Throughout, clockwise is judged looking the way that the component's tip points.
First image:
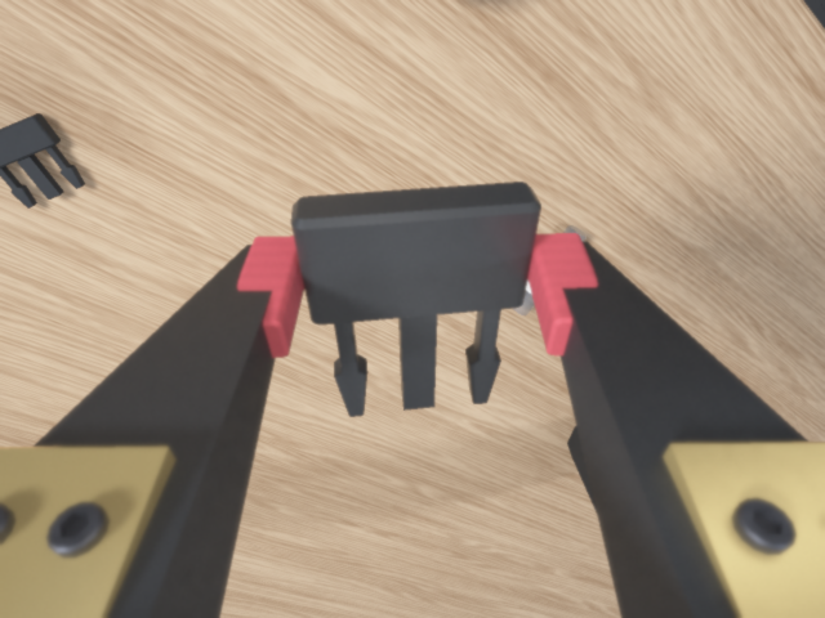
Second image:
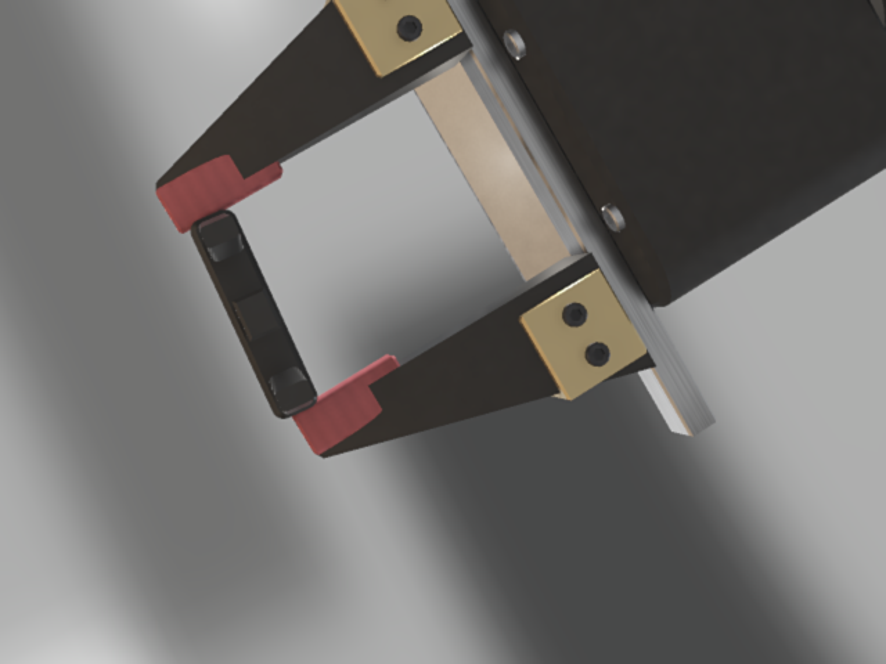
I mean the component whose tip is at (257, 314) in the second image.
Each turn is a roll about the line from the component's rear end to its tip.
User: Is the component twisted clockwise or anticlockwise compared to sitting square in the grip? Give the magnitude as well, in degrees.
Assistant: Anticlockwise, 6.5°

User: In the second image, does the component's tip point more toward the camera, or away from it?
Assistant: Toward
